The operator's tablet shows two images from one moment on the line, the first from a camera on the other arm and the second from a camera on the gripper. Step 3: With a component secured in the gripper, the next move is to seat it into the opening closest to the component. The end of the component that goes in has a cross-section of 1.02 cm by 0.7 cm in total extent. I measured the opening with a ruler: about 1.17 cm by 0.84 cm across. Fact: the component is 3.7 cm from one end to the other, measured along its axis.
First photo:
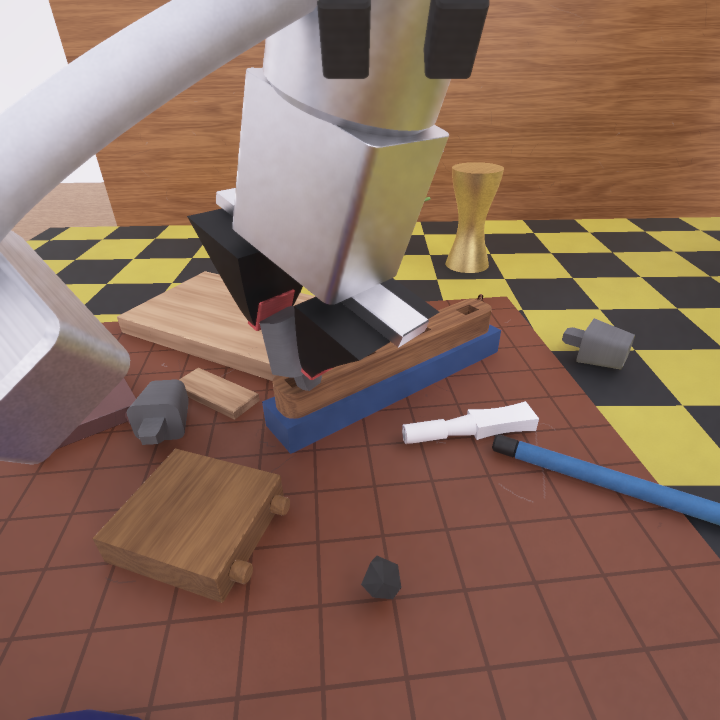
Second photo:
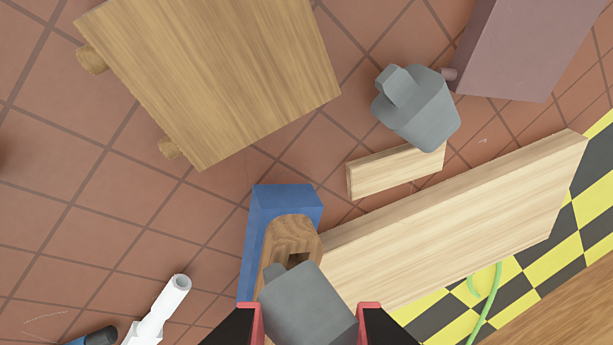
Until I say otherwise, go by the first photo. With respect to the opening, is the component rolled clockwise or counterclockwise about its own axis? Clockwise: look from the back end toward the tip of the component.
Counterclockwise
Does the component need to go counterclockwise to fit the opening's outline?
No
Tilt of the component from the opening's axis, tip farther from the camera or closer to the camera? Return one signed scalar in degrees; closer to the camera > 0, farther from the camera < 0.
13
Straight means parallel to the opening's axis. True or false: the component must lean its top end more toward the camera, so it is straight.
True
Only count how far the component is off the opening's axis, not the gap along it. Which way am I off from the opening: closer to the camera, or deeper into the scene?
Closer to the camera.
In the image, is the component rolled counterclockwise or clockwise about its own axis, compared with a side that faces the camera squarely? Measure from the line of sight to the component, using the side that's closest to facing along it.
Counterclockwise
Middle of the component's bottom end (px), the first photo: (311, 386)
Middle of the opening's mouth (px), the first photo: (298, 379)
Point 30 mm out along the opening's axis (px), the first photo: (292, 325)
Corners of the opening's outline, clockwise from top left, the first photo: (283, 379), (304, 371), (313, 379), (292, 387)
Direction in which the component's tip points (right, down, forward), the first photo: [0.30, 0.87, 0.39]
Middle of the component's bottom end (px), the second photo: (269, 272)
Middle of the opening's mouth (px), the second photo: (297, 263)
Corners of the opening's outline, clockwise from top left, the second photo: (289, 254), (310, 251), (304, 272), (283, 275)
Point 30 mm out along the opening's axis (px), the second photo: (325, 338)
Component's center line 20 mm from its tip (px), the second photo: (302, 312)
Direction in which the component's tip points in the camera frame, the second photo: [-0.61, -0.42, 0.68]
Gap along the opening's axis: 2.0 mm
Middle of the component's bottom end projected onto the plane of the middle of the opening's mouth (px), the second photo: (268, 268)
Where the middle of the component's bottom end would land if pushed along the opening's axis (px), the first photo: (311, 389)
